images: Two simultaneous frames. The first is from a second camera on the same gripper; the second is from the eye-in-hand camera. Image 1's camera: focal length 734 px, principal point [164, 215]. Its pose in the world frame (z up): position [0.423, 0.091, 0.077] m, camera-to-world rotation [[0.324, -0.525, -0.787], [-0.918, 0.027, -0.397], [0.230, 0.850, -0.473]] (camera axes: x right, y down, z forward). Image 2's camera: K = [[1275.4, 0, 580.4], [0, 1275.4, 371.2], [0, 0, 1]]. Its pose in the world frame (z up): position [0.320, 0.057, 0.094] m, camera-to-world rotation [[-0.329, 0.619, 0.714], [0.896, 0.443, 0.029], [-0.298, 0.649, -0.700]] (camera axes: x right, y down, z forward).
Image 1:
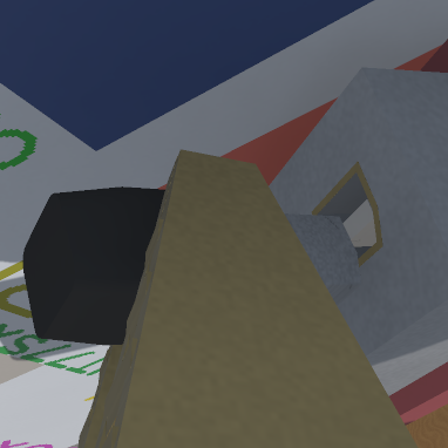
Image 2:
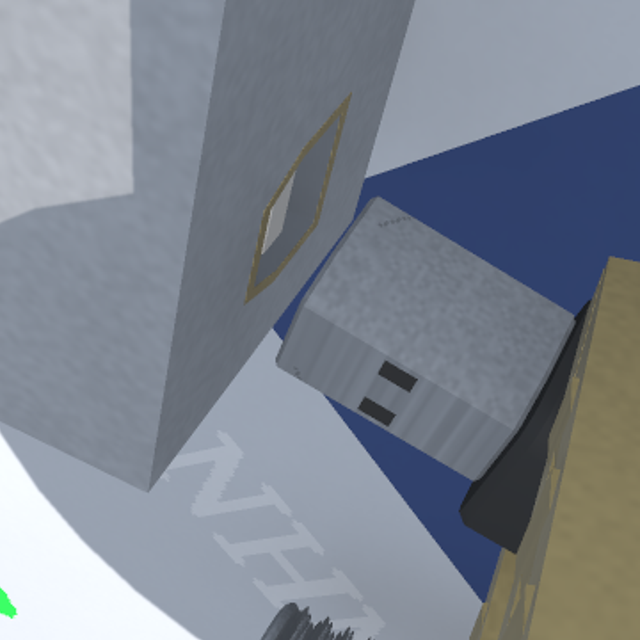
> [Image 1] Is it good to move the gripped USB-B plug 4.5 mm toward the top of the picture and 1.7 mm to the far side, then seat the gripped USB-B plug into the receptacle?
No. Swing the gripped USB-B plug's back end 3° toward the bottom of the picture and 6° to the far side, pivoting on its tip. Roll it 5° clockwise, as seen from its back end. Then make that move, and guide it straight in.
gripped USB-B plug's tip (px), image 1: [332, 268]
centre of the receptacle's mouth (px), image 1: [348, 224]
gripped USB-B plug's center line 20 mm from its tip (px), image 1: [161, 267]
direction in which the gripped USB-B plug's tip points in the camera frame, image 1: [0.87, 0.04, 0.49]
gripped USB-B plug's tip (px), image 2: [319, 285]
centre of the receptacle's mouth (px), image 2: [295, 208]
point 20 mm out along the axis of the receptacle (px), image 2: [631, 374]
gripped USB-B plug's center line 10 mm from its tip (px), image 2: [490, 386]
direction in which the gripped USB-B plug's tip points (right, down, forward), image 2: [-0.85, -0.51, -0.12]
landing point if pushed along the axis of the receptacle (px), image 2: [254, 253]
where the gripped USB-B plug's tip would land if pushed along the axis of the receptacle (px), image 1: [361, 266]
